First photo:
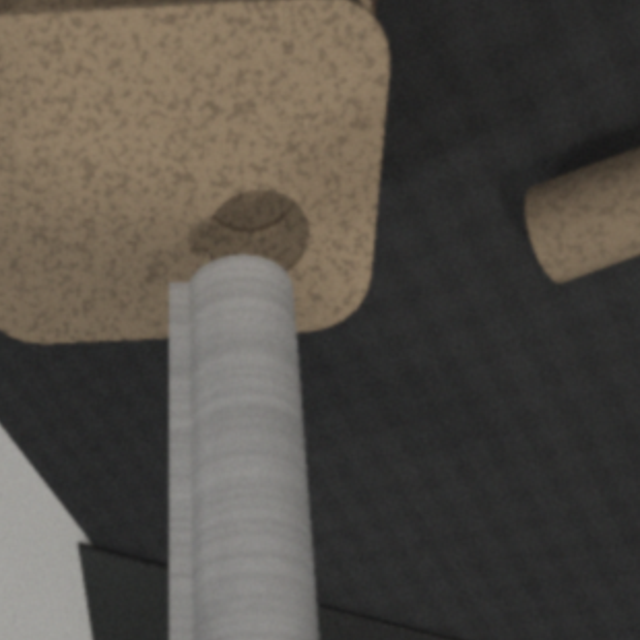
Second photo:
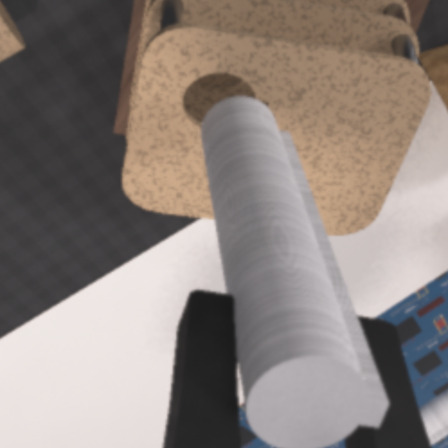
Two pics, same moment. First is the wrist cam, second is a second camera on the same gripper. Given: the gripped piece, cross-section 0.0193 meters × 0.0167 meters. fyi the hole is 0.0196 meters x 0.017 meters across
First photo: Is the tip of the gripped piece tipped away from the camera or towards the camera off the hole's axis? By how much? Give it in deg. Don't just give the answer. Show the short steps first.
If it were straight, the gripped piece would be seen about 33° from end-on
It's seen about 48° from end-on
Its back end leans 48 - 33 = 15° away from the camera, so its tip points towards the camera
Final answer: Towards, 15°
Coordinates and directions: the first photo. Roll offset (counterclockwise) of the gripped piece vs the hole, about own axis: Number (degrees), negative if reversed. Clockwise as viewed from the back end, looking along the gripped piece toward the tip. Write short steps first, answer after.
Across its tip, its midline runs from [178, 292] to [301, 293]
Matched to the hole, that would run from [178, 295] to [301, 291]
So it's rolled about 3° clockwise
Final answer: -3
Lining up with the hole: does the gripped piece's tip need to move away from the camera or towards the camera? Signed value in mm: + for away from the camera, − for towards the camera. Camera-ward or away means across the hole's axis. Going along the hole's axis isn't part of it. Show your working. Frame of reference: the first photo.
The first photo: tip at [239, 293], hole at [257, 237]
The second photo: tip at [238, 131], hole at [219, 103]
Let g be the gap along the axis, d the offset away from the first photo's camera, and s the offset to the right in the first photo
s ≈ -3.9 mm
In the first photo it looks 8.0 mm out along the axis: 0.5 g + 0.87 d + 0.02 s = 8.0
In the second photo it looks 6.3 mm out along the axis: 0.61 g - 0.79 d - 0.08 s = 6.3
Solving: g = 12.5 mm, d = 2.1 mm
Final answer: -2.1
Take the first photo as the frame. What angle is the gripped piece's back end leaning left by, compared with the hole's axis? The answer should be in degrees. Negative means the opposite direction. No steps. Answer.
3
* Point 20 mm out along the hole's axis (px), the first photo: [266, 304]
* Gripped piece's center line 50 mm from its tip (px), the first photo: [251, 572]
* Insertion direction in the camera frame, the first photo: [0.00, -0.68, 0.73]
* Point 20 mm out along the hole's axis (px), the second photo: [220, 160]
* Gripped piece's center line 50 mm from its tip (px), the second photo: [269, 254]
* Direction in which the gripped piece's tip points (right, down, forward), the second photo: [-0.07, -0.49, 0.87]
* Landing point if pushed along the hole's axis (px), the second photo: [237, 96]
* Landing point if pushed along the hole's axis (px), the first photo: [235, 252]
